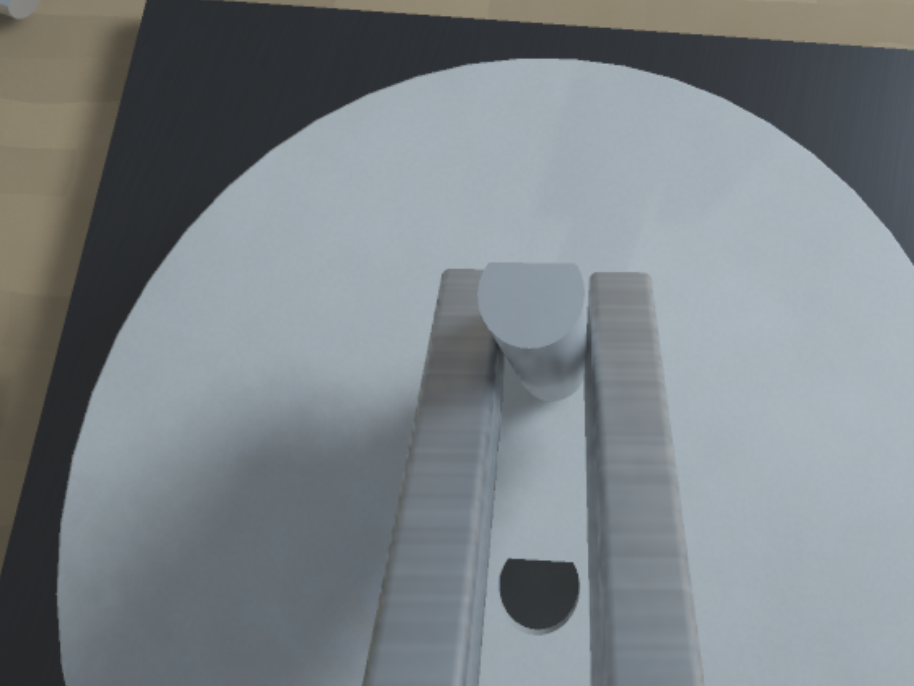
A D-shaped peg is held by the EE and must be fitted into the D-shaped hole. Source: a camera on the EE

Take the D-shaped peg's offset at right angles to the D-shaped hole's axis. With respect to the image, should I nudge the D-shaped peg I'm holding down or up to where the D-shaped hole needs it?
down
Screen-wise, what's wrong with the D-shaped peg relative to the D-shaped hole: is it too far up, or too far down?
It's too far up on the screen.
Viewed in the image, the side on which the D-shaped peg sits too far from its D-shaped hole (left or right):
Right
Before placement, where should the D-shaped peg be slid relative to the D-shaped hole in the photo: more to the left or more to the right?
It should be slid more to the left.
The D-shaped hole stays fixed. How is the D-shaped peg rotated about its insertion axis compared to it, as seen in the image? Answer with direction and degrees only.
counterclockwise 3 degrees
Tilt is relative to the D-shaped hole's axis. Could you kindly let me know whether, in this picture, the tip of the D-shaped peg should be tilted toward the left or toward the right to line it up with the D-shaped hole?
The tip should be tilted toward the left.
